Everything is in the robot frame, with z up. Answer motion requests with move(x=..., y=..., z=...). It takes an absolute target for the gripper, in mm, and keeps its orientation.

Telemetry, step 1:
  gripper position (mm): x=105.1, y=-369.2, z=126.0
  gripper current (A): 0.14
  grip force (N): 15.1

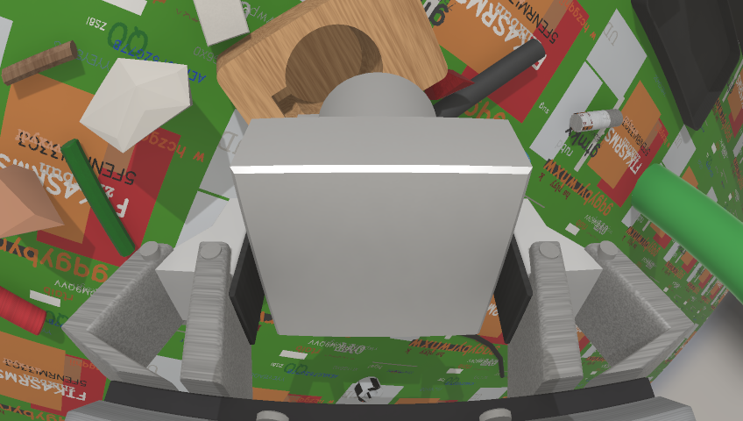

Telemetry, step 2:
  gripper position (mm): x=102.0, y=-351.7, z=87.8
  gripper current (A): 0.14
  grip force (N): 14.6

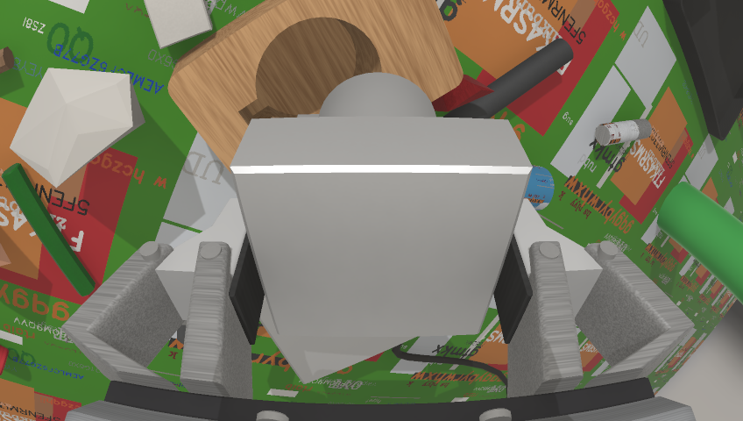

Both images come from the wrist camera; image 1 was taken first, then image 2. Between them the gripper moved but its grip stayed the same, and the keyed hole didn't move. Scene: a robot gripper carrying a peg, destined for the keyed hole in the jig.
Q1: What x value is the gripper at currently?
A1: 102.0 mm
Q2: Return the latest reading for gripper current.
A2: 0.14 A
